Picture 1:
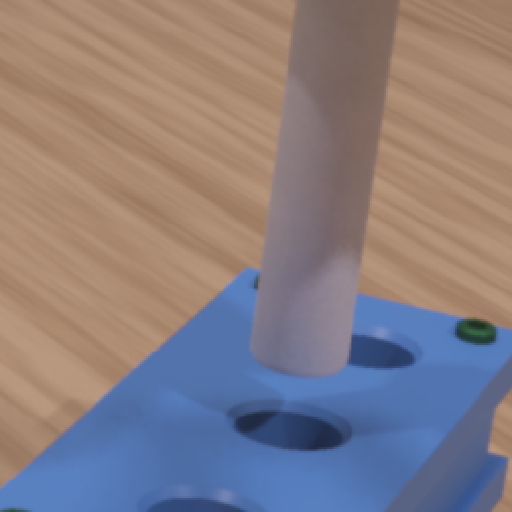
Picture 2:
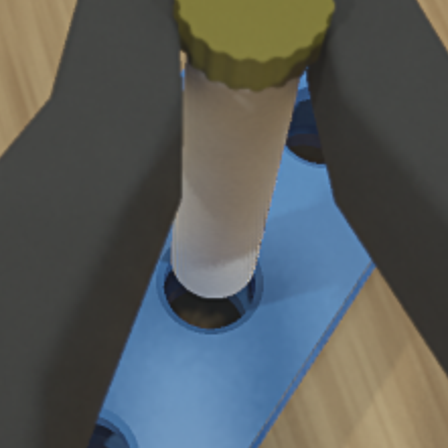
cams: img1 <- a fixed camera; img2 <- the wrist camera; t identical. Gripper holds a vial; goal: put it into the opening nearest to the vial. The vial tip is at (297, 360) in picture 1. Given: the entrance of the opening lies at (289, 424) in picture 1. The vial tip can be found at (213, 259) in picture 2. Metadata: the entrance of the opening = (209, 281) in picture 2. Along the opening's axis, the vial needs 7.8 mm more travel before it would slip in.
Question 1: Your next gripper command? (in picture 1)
It's lined up and straight, so guide it straight in.
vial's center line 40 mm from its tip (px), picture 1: (344, 27)
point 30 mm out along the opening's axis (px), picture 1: (323, 180)
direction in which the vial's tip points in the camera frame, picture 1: [-0.06, 0.93, 0.36]
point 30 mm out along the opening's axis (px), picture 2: (222, 199)
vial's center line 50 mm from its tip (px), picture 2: (239, 91)
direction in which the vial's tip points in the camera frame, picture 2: [-0.01, 0.46, 0.89]
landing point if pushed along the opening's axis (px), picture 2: (210, 278)
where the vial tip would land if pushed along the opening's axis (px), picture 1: (288, 422)
